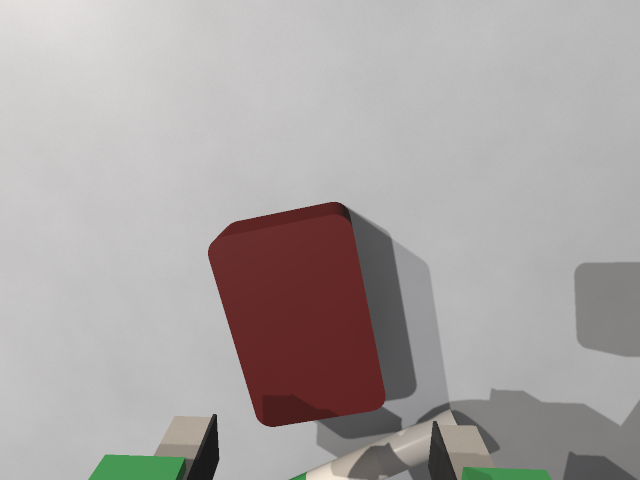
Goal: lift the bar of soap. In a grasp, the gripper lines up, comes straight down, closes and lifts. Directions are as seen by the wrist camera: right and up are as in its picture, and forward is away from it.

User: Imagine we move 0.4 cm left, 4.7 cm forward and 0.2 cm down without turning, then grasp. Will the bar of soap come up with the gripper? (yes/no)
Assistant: yes
